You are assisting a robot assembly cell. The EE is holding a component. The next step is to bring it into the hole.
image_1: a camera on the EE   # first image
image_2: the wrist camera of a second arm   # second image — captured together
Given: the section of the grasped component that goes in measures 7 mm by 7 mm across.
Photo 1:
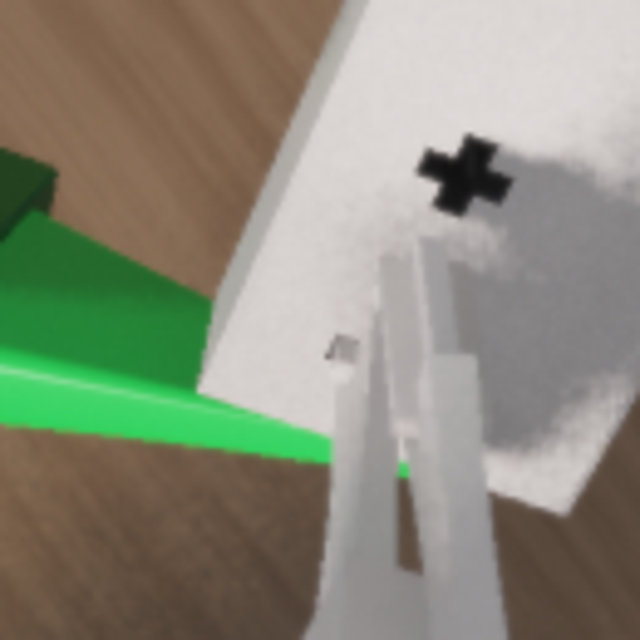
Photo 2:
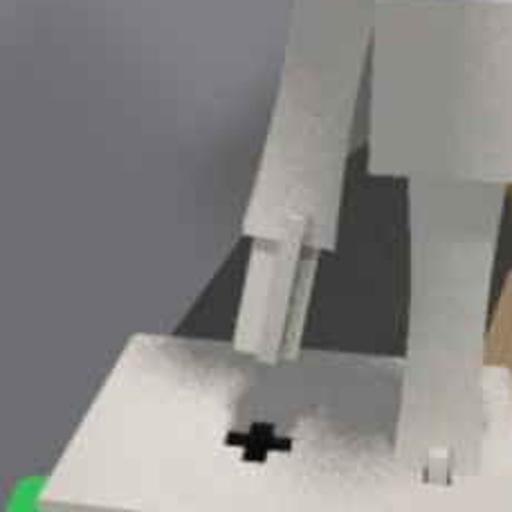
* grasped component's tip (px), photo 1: (423,267)
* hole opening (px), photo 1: (464,176)
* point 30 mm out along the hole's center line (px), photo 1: (459,400)
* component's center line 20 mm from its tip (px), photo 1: (448,474)
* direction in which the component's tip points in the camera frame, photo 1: [-0.09, -0.70, 0.71]
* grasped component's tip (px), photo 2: (264,351)
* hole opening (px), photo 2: (258,441)
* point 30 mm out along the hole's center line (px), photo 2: (259,203)
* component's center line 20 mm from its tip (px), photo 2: (299,177)
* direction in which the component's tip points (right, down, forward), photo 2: [-0.19, 0.97, 0.13]
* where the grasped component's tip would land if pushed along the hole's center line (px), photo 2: (263,457)
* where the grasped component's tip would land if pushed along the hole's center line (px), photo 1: (428,174)
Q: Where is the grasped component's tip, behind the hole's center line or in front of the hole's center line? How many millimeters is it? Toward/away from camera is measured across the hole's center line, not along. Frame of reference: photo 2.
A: 2.9 mm in front
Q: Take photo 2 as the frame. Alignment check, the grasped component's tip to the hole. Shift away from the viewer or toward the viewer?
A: away
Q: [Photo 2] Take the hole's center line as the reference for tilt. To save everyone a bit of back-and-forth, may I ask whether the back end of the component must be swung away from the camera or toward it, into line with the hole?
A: Toward
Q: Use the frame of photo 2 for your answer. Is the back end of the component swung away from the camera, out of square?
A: Yes
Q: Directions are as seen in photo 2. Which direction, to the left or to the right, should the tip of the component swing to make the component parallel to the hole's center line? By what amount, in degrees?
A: 11 degrees right
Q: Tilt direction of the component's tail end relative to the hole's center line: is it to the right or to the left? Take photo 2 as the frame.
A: right
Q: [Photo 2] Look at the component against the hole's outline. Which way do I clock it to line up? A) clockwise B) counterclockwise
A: A
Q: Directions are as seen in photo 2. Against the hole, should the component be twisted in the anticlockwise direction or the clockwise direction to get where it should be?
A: clockwise
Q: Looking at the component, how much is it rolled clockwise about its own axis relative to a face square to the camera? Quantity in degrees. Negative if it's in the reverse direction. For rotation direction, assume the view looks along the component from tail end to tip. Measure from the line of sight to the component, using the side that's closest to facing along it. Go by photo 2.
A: -8
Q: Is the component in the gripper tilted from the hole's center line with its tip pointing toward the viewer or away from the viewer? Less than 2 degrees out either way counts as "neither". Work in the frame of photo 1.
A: toward
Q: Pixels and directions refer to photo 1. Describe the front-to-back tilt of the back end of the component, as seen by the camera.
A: Leaning away from the camera
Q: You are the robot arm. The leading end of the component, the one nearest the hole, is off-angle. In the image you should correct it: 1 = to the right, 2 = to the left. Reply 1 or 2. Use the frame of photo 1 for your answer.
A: 1
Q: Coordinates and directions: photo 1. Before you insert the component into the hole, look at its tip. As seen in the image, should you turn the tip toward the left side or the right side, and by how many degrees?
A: The right side, 7 degrees
